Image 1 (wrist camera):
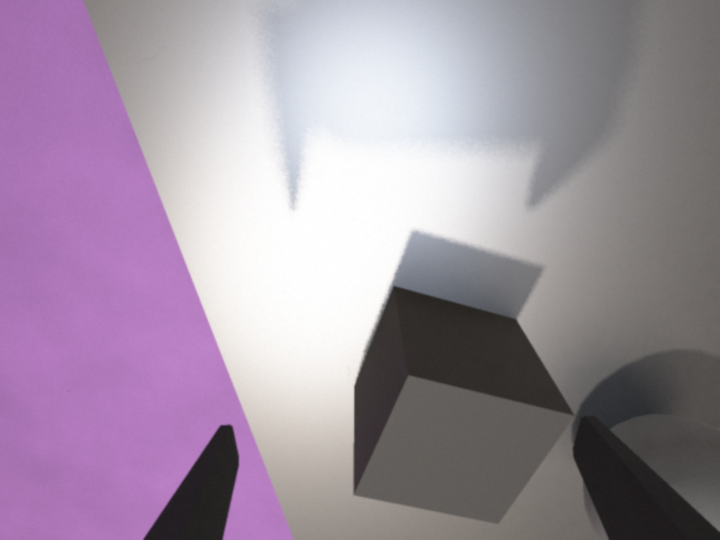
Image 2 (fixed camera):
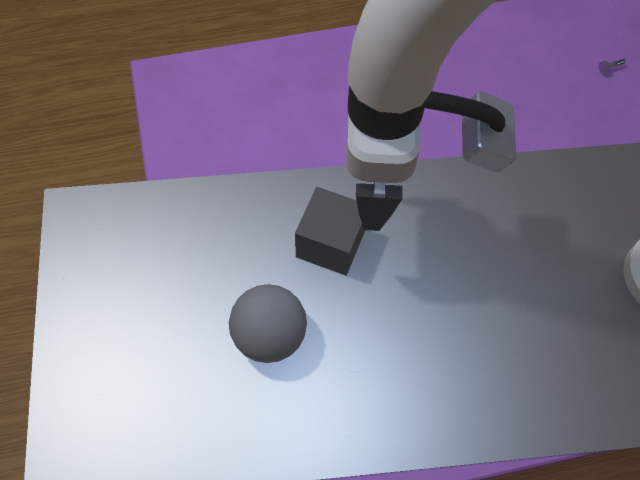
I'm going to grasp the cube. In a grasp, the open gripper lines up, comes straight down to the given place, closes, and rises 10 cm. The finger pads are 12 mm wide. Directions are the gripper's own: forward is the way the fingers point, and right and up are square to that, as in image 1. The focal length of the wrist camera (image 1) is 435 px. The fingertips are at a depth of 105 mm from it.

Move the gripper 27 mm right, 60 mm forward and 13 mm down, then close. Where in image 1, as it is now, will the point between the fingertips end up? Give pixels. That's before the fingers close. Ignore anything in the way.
(459, 336)

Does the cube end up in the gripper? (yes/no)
yes

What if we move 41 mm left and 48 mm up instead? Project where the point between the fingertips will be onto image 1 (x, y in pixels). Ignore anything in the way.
(198, 259)

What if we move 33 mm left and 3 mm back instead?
(269, 451)

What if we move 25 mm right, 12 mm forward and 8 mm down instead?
(490, 422)
